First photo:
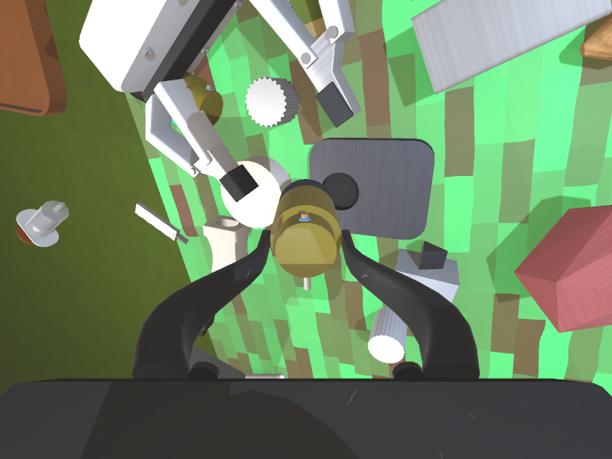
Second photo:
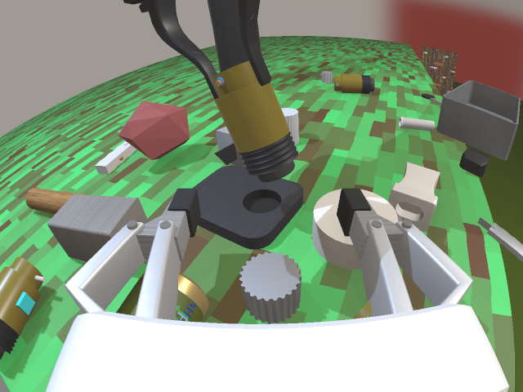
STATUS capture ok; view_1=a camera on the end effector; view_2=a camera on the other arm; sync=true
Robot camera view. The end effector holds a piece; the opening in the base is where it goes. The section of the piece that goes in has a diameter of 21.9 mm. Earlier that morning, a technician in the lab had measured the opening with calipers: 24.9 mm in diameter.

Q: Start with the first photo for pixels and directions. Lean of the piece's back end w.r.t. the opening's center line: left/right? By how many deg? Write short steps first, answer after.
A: Tip at (306, 201)
50 mm back along its center line: (306, 238)
If it were straight, that would be at (264, 237)
The difference has a component of 38.5 px right
At about 2.14 px/mm, that's 38.5 / 2.14 = 18.0 mm
Its back end leans asin(18.0 / 50) = 21° that way, so its tip points left
Answer: 21 degrees right
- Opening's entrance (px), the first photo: (339, 192)
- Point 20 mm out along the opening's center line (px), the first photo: (330, 201)
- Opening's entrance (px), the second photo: (262, 200)
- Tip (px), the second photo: (277, 172)
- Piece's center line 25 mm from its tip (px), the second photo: (260, 132)
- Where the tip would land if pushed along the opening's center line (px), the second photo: (279, 207)
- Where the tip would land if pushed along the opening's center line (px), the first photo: (319, 189)
